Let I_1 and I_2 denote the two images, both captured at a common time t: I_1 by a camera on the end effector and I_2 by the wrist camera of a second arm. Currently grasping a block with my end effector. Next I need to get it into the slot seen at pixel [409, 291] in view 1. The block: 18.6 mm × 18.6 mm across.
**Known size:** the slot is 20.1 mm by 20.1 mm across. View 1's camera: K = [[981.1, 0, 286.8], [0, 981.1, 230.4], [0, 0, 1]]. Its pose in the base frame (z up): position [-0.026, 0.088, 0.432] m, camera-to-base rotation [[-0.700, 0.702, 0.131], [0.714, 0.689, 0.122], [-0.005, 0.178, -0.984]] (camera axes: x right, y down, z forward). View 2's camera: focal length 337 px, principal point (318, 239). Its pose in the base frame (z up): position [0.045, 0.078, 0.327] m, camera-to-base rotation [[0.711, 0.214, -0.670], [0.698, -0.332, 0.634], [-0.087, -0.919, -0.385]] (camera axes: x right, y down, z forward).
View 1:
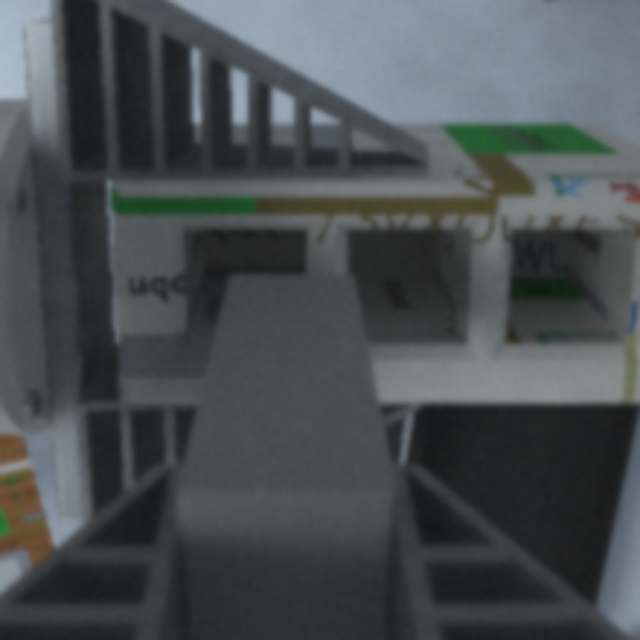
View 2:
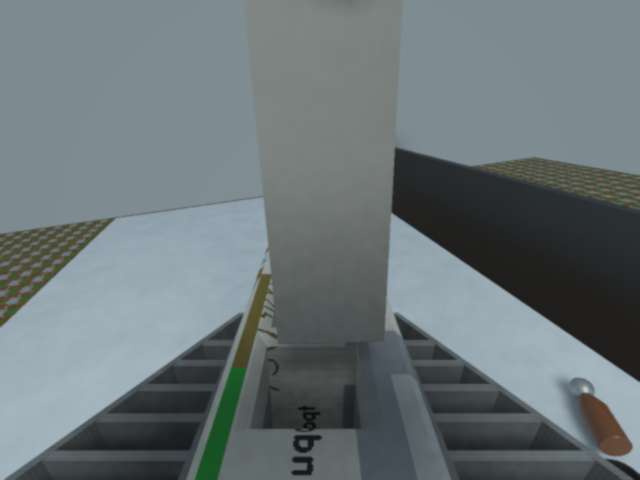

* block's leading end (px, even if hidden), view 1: (291, 331)
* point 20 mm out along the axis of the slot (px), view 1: (426, 337)
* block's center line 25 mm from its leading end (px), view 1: (290, 396)
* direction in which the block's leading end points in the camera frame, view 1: [0.01, -0.23, 0.97]
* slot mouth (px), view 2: (313, 298)
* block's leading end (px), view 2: (329, 314)
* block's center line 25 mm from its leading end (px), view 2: (326, 193)
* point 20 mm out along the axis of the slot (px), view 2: (312, 227)
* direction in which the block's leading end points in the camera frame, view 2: [0.03, 0.92, 0.39]
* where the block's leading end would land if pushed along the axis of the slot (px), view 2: (329, 348)
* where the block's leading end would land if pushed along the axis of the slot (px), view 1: (291, 312)

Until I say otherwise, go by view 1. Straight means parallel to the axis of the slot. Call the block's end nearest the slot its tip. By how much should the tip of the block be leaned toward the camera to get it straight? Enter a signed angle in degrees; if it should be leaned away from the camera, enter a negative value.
2°

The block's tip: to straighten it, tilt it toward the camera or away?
Toward, by 2°.

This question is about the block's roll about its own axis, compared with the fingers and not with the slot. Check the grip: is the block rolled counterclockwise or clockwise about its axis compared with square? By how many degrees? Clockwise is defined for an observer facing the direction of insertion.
0°
